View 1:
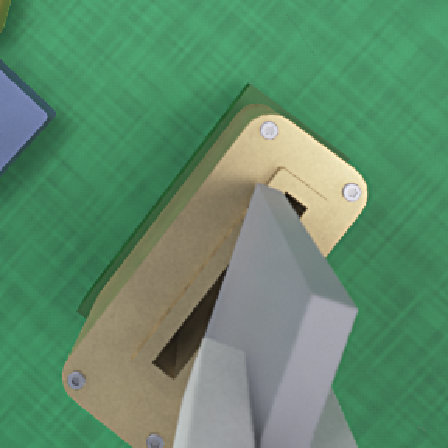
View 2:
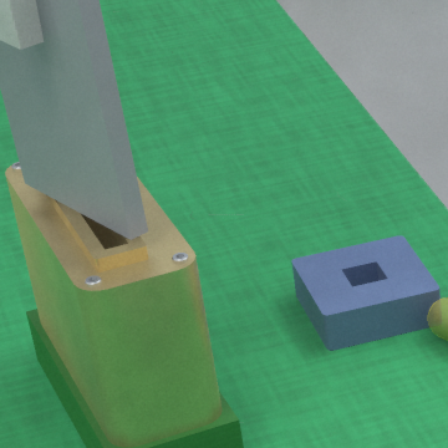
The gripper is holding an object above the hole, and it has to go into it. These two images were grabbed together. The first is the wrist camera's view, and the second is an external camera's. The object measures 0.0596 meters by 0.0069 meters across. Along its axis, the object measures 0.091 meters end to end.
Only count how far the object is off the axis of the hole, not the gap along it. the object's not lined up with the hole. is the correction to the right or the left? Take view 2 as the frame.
to the right
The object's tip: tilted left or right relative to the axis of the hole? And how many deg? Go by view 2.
1 degree right
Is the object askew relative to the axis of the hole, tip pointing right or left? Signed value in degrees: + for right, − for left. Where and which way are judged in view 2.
1
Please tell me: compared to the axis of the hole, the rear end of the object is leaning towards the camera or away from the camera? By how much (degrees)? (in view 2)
0 degrees
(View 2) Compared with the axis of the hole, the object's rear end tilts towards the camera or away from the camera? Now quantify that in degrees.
0 degrees
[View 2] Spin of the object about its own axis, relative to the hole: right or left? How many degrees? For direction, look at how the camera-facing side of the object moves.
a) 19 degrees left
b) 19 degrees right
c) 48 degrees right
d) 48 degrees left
b
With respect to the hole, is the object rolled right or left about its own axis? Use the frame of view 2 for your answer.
Right
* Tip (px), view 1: (234, 289)
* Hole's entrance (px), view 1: (229, 286)
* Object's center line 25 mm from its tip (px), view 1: (239, 323)
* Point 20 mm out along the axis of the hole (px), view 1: (231, 311)
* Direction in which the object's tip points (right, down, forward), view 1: [0.06, -0.03, 1.00]
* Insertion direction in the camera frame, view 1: [0.08, -0.01, 1.00]
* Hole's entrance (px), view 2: (89, 207)
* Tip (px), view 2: (85, 207)
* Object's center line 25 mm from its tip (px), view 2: (68, 138)
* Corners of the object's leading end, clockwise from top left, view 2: (24, 184), (42, 176), (148, 232), (130, 240)
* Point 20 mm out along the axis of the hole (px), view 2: (77, 151)
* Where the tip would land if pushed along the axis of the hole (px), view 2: (85, 208)
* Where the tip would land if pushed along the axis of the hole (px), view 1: (233, 288)
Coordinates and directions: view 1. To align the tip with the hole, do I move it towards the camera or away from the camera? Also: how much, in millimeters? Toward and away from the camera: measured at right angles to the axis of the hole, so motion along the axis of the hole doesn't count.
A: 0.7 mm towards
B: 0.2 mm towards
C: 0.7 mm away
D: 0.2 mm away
A
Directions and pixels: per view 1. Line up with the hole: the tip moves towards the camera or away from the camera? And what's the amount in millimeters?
0.7 mm towards
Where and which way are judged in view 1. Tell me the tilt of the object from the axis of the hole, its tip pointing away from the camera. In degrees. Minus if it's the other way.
-1
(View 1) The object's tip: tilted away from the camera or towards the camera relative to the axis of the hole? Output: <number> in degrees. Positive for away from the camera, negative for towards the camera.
-1
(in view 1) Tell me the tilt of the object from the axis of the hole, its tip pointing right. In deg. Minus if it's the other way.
-1
